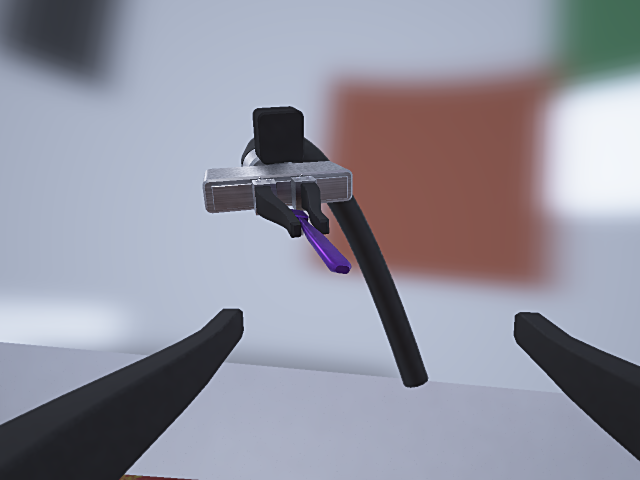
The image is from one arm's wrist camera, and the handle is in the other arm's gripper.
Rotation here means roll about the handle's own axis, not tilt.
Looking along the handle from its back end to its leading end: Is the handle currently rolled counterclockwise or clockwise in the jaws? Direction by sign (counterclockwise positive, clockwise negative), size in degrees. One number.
13.6

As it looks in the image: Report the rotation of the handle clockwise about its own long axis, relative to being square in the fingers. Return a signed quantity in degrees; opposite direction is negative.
13.6

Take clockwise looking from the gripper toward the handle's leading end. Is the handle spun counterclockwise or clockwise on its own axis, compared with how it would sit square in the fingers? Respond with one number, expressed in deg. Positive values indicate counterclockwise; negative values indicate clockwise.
13.6

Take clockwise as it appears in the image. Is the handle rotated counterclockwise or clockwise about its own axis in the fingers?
Clockwise
